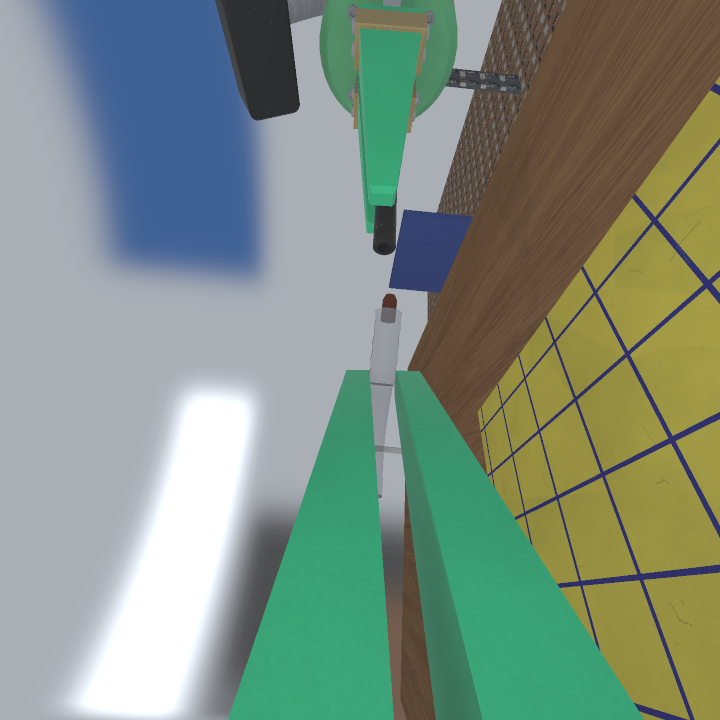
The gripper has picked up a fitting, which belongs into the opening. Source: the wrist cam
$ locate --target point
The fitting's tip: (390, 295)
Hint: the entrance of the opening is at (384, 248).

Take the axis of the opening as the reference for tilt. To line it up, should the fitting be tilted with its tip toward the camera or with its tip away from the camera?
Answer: Tilt it 14° with its tip away from the camera.
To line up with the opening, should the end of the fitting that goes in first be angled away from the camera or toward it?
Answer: away
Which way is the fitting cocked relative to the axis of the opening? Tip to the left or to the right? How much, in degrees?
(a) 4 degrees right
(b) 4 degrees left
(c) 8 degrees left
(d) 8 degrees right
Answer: a
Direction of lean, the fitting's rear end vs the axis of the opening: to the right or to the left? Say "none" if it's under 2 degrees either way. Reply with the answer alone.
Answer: Left
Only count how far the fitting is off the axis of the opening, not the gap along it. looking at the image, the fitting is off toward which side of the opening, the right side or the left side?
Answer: the right side
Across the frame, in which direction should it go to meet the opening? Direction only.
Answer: left
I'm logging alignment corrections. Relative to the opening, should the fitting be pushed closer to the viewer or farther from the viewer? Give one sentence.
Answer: It should be pushed farther from the viewer.
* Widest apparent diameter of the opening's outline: 14 px
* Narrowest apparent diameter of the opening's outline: 10 px
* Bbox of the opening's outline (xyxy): [377, 243, 391, 253]
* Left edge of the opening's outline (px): (377, 248)
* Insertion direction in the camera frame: [0.05, -0.92, 0.40]
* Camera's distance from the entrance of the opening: 12.5 cm
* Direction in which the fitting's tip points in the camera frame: [0.11, -0.98, 0.17]
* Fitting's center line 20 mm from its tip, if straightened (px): (388, 352)
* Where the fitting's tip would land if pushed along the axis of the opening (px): (391, 239)
